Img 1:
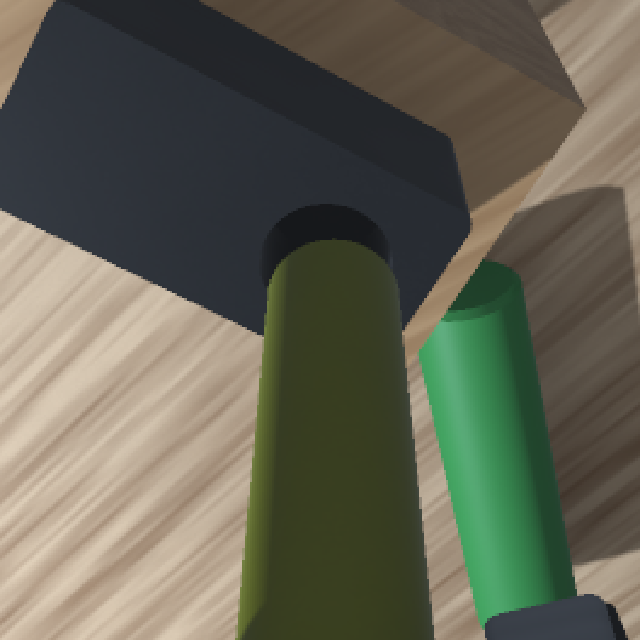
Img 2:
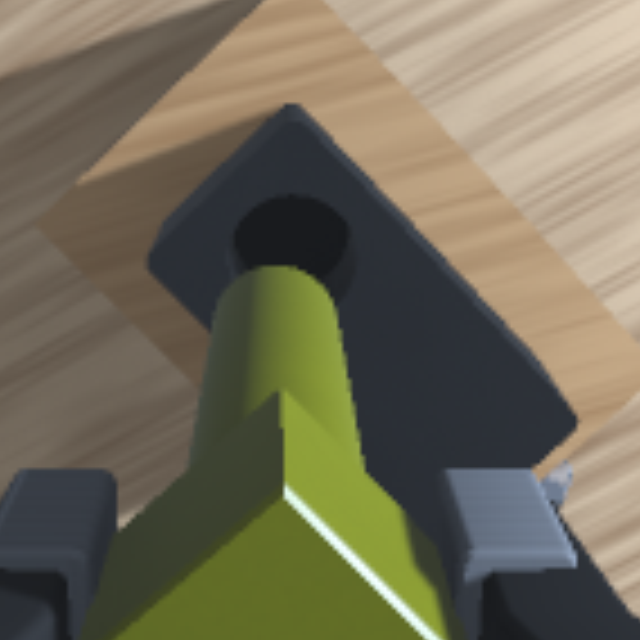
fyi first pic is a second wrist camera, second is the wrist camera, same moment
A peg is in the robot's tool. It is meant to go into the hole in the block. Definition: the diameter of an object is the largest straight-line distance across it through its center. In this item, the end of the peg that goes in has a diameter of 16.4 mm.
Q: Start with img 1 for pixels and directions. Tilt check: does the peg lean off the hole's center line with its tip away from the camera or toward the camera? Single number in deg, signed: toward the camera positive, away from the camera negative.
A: 0
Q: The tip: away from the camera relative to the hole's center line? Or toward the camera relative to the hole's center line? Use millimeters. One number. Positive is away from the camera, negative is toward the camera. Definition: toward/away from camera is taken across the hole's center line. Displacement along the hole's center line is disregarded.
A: -6
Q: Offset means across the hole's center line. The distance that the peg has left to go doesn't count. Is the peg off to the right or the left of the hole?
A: It's off to the right.
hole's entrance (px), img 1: (325, 264)
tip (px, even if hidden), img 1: (333, 293)
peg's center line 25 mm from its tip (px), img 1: (333, 404)
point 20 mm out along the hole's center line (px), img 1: (325, 336)
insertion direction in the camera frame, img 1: [0.00, -0.44, 0.90]
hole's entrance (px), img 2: (292, 258)
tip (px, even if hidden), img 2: (275, 324)
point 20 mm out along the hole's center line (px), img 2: (294, 289)
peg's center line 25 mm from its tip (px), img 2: (275, 377)
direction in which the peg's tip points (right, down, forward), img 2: [0.00, -0.25, 0.97]
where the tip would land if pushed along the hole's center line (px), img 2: (275, 292)
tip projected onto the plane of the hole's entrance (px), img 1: (333, 229)
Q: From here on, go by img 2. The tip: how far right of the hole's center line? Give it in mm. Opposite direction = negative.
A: -3
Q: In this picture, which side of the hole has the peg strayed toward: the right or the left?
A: It has strayed toward the left.
